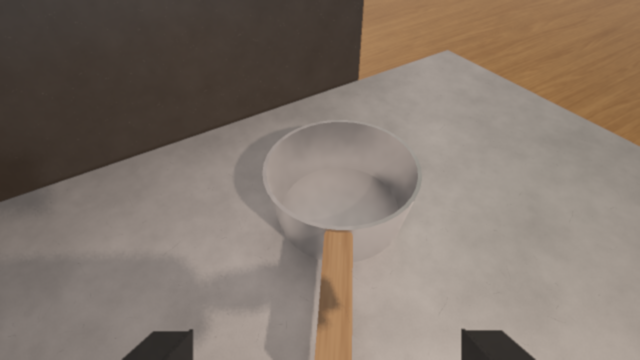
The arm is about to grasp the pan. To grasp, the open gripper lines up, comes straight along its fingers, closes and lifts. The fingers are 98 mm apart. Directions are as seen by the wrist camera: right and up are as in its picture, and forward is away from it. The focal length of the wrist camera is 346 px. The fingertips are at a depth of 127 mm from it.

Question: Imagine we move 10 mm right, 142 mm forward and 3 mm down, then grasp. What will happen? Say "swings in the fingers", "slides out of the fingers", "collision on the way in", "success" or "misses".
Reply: swings in the fingers
